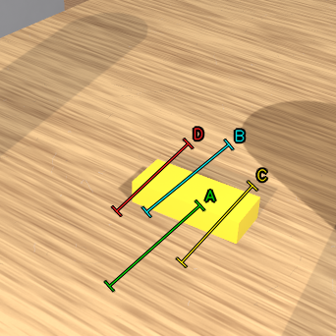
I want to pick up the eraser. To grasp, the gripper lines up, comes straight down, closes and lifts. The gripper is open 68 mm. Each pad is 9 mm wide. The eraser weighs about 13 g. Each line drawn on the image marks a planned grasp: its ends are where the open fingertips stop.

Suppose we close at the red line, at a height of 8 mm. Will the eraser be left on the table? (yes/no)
no
